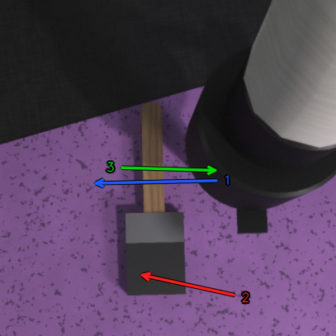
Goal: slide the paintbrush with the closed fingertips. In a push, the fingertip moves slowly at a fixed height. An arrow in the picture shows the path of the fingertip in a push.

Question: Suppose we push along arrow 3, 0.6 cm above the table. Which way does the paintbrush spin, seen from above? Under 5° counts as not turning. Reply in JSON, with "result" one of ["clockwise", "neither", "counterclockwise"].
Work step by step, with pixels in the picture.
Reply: The push goes from (122, 167) to (215, 170).
In the picture, it goes mostly right.
The center of mass is at (154, 218).
The push's line passes above the center of mass.
Pushing right, above the center of mass, turns it clockwise.
Answer: {"result": "clockwise"}
